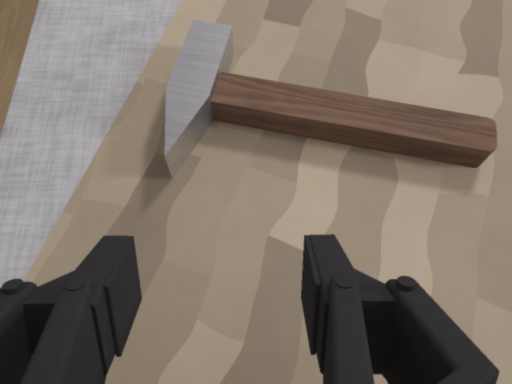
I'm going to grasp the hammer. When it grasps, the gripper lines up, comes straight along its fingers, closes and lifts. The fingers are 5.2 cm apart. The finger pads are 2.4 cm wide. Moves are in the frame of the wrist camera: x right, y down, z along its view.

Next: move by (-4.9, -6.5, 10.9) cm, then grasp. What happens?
It swings in the fingers, since they grip too far from its center of mass.

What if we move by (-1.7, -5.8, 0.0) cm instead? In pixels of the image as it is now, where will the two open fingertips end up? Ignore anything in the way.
(84, 86) and (248, 86)

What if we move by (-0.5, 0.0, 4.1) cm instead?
(152, 250) and (278, 249)
